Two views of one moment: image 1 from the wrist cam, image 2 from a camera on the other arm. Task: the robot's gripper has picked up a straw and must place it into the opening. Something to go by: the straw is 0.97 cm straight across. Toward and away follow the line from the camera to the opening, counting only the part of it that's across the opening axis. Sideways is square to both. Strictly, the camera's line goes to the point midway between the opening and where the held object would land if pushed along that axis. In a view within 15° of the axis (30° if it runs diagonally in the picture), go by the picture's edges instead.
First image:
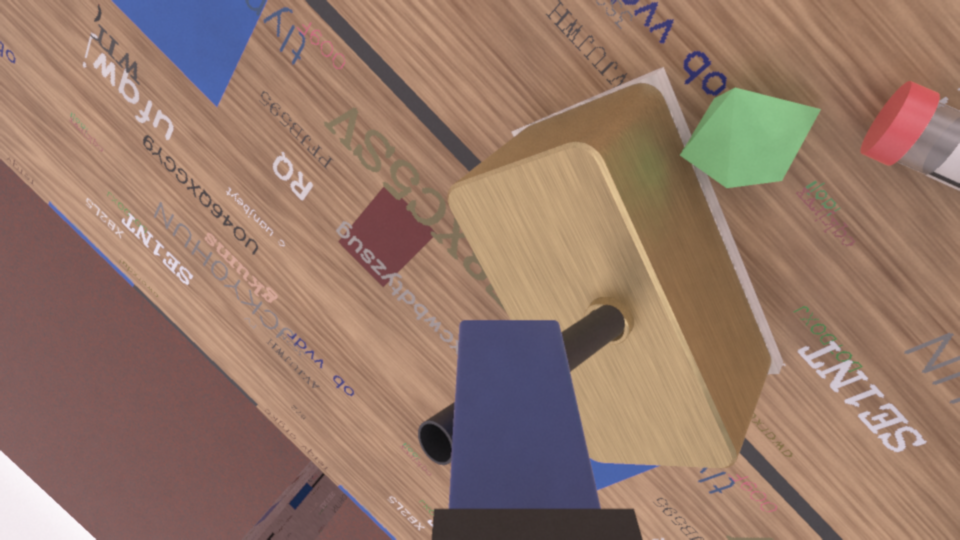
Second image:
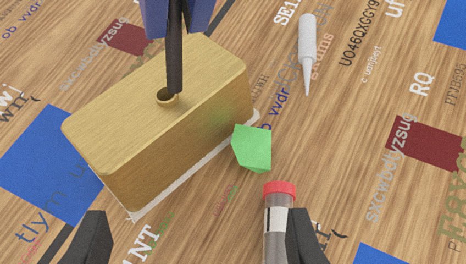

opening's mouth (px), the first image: x=605, y=325
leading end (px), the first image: x=609, y=320
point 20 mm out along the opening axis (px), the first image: x=577, y=366
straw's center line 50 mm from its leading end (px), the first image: x=509, y=390
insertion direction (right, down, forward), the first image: [0.52, -0.52, 0.68]
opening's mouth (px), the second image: x=165, y=93
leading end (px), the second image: x=174, y=88
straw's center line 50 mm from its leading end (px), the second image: x=172, y=13
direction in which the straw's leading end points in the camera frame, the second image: [-0.07, 0.71, 0.70]
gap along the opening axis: 5 mm
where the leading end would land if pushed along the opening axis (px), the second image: x=176, y=94
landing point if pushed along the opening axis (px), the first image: x=616, y=310
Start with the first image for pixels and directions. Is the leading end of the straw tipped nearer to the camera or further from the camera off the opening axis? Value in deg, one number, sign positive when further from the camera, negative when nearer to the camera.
11
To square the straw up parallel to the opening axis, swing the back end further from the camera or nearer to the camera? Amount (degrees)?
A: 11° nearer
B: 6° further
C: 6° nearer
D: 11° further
D
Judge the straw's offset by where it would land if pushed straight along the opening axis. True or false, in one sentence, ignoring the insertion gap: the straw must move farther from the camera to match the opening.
True, it must move farther from the camera.
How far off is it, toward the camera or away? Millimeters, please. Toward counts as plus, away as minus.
+7 mm
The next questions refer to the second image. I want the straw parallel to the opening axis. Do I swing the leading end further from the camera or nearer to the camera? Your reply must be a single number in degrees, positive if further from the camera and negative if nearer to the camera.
4
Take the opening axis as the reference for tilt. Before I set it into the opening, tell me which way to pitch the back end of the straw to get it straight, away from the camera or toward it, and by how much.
Toward the camera by 4°
